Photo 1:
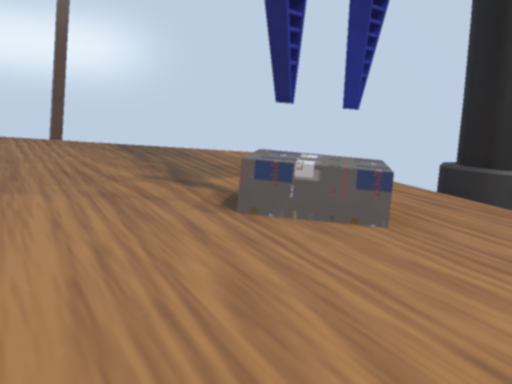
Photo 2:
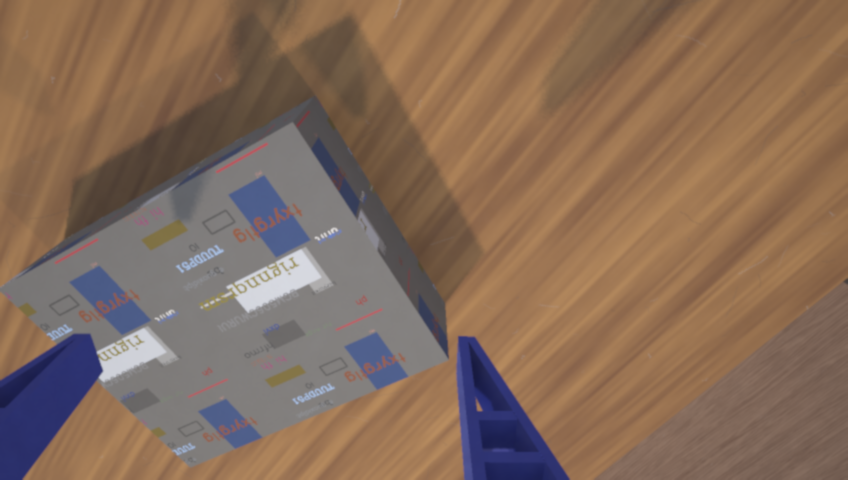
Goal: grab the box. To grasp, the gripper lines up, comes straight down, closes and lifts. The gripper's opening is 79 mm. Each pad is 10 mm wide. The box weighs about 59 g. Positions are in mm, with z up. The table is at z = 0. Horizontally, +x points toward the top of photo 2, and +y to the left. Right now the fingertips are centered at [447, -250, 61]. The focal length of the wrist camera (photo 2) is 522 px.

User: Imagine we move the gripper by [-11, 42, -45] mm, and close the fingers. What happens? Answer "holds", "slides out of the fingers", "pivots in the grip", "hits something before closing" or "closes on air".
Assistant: hits something before closing

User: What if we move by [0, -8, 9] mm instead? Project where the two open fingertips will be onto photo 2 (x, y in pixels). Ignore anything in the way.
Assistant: [111, 380] and [497, 382]

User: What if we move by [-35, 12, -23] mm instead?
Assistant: [137, 395] and [409, 397]
